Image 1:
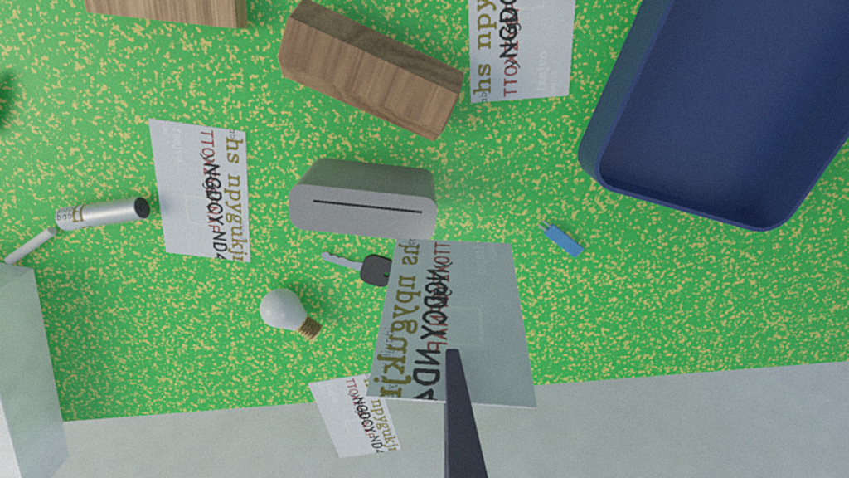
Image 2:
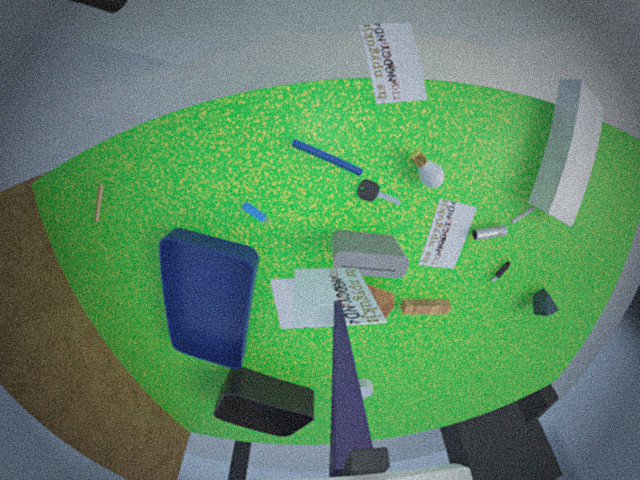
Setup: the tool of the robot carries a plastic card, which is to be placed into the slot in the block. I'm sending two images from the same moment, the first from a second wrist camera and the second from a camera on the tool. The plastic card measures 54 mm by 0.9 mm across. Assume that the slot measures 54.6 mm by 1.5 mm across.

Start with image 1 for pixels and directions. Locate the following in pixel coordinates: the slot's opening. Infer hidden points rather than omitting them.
[367, 206]

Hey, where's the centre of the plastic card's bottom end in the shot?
[453, 241]

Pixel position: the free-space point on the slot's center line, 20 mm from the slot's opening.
[363, 222]

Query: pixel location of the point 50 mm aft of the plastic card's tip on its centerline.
[452, 318]

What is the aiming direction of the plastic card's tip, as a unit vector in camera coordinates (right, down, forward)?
[0.07, -0.60, 0.80]

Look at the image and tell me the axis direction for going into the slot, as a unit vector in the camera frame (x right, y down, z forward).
[0.00, -0.44, 0.90]

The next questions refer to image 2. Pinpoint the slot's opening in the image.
[369, 268]

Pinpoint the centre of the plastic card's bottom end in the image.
[326, 268]

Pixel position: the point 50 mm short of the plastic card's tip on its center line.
[333, 295]

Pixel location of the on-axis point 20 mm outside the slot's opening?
[372, 280]

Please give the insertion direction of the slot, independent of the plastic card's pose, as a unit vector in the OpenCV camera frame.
[0.00, -0.44, 0.90]

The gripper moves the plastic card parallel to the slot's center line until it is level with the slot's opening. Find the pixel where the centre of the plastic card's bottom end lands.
[325, 259]

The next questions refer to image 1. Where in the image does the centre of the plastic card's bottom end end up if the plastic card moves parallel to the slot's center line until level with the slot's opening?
[451, 226]

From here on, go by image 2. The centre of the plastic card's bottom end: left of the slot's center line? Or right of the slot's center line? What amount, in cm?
left, 3.87 cm

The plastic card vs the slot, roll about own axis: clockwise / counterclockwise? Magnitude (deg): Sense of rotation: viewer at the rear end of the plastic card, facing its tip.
counterclockwise, 6°

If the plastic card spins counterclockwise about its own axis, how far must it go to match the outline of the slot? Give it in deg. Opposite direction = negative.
-6

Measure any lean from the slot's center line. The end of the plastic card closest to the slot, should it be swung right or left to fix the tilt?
It should be swung right.

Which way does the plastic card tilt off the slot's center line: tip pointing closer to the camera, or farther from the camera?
farther

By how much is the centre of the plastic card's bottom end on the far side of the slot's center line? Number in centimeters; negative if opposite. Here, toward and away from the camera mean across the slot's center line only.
-1.96

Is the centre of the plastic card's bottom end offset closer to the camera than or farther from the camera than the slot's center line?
closer
